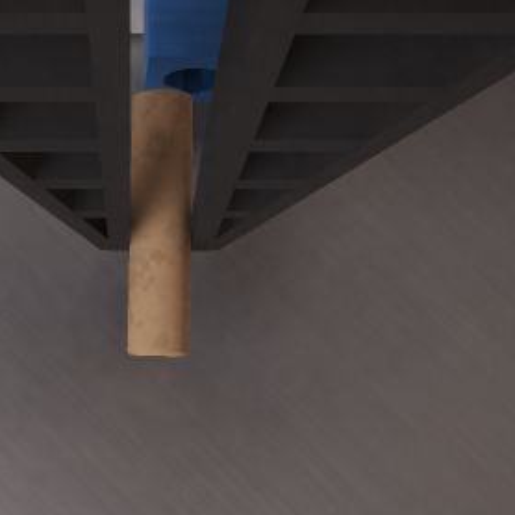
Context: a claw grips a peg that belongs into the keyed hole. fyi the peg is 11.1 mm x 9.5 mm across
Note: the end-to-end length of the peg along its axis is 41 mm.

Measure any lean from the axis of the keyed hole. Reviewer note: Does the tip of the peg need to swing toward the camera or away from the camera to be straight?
The tip needs to swing 8° away from the camera.
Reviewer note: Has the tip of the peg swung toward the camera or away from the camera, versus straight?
The tip has swung 8° toward the camera.
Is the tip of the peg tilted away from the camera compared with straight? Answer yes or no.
no
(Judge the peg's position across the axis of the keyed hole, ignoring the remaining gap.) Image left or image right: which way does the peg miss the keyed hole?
Image left
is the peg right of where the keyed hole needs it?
no
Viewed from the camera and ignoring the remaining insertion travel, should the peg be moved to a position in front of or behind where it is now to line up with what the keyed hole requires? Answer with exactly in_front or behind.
behind
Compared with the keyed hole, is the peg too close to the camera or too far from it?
Too close
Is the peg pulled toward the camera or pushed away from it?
pulled
